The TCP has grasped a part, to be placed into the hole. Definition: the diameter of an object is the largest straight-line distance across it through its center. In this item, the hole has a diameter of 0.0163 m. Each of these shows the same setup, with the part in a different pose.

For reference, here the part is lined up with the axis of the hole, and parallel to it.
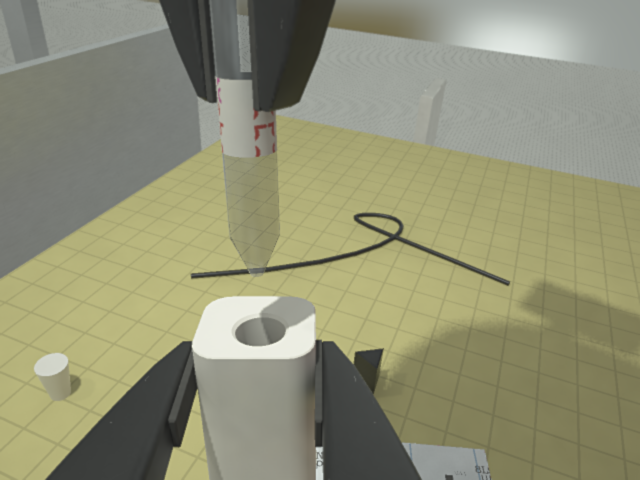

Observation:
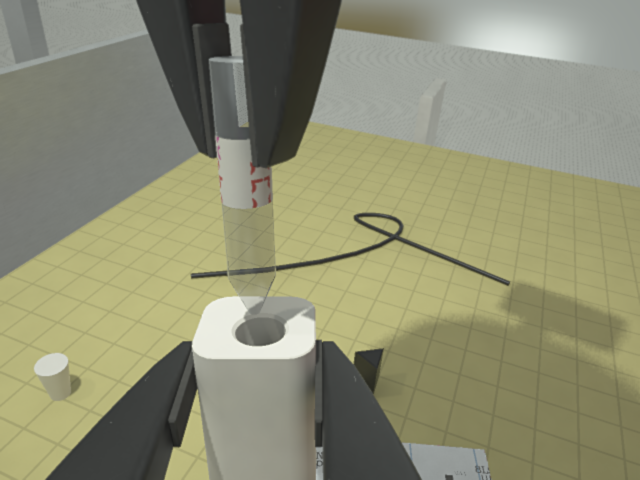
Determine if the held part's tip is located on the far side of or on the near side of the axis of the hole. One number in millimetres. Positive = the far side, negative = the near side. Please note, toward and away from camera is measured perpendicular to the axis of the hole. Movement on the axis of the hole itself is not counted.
+3.6

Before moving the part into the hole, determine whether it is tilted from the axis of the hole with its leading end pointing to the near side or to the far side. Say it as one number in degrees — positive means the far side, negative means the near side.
0
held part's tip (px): (254, 311)
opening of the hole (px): (260, 328)
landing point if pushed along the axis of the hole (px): (255, 322)
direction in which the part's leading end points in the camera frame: [0.00, 0.90, 0.43]
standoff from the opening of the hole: 4.4 mm

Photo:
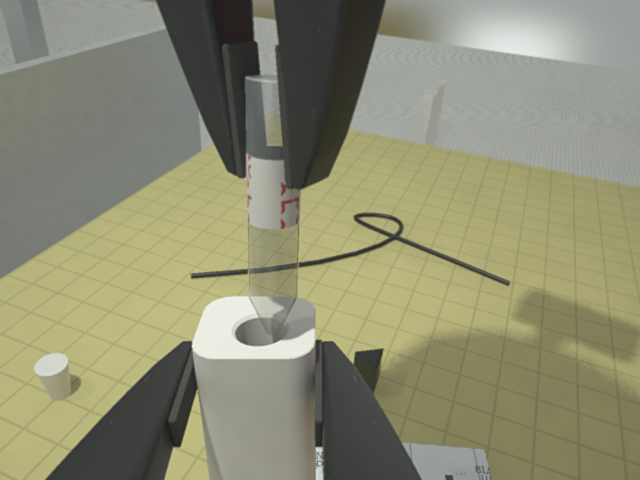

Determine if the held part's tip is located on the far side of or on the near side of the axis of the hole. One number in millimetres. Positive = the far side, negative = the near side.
-2.5

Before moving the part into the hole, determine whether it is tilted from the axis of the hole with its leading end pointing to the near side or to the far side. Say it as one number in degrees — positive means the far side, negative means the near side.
-1
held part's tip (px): (272, 332)
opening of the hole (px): (260, 328)
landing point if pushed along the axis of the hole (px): (272, 332)
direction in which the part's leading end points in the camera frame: [-0.05, 0.91, 0.41]
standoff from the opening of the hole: 0.2 mm

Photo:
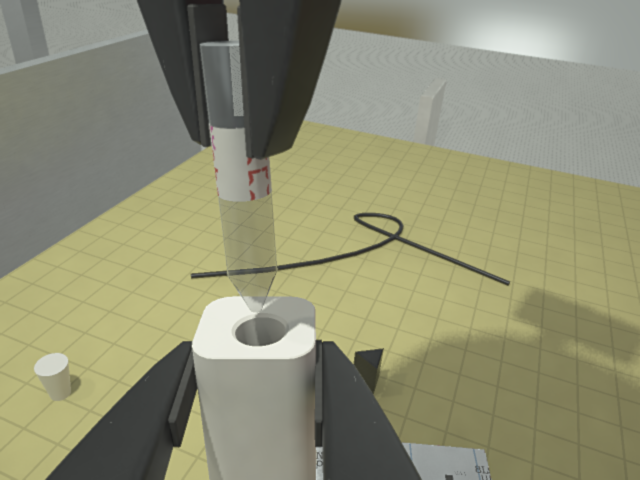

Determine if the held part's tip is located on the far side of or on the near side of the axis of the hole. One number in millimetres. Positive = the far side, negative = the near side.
-1.9

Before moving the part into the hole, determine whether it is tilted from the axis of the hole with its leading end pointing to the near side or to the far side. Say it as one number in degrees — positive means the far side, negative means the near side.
0
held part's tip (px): (256, 309)
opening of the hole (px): (260, 328)
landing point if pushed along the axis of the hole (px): (257, 332)
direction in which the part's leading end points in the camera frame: [0.03, 0.90, 0.43]
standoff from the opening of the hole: 8.7 mm

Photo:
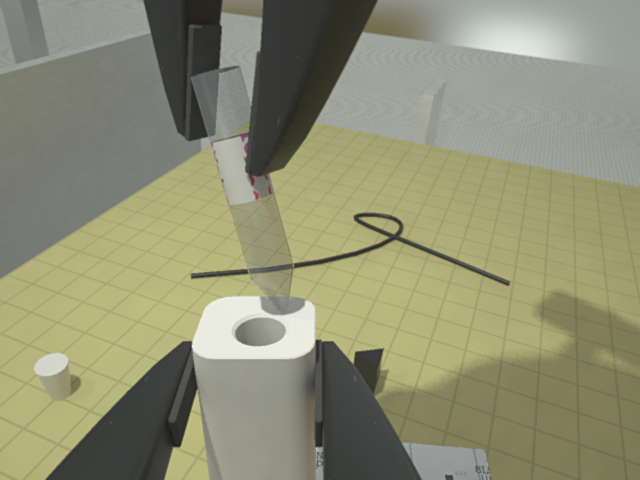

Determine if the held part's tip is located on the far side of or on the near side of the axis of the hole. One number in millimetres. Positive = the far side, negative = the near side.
+8.2

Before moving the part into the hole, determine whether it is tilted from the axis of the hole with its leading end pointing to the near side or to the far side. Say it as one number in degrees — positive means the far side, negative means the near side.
-11
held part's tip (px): (282, 308)
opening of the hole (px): (260, 328)
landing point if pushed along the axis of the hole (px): (282, 313)
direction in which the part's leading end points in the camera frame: [0.24, 0.94, 0.26]
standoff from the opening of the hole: 2.0 mm

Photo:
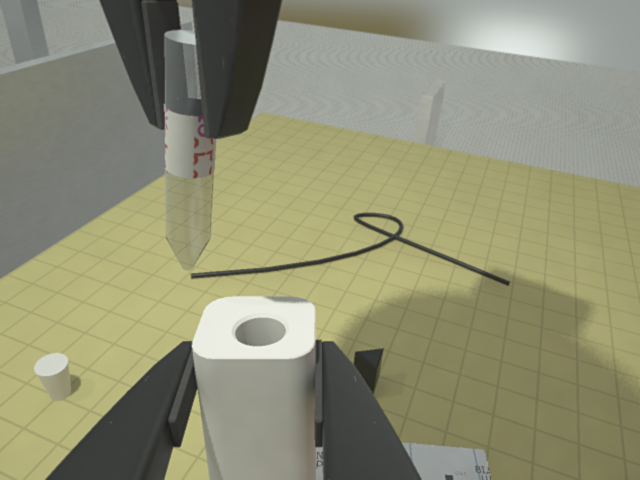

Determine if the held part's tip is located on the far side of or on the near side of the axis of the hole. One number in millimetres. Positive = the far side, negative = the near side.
+27.1

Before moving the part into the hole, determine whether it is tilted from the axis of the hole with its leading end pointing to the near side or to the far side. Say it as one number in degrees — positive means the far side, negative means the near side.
+9
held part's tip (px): (187, 267)
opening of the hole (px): (260, 328)
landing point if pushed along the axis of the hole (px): (190, 293)
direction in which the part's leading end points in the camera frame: [-0.16, 0.83, 0.54]
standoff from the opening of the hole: 10.6 mm

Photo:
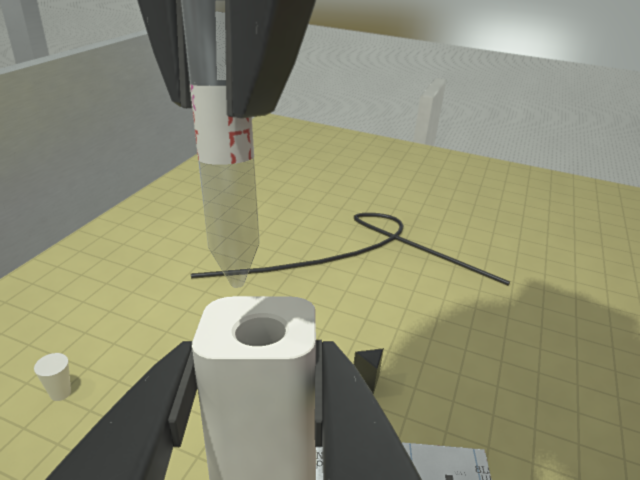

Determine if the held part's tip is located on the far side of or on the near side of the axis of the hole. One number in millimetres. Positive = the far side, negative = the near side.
-3.0

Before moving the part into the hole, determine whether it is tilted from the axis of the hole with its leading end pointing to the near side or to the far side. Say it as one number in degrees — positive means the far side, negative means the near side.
-3
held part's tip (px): (237, 284)
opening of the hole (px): (260, 328)
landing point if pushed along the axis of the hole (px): (241, 336)
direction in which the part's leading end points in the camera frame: [0.02, 0.92, 0.39]
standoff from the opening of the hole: 18.5 mm
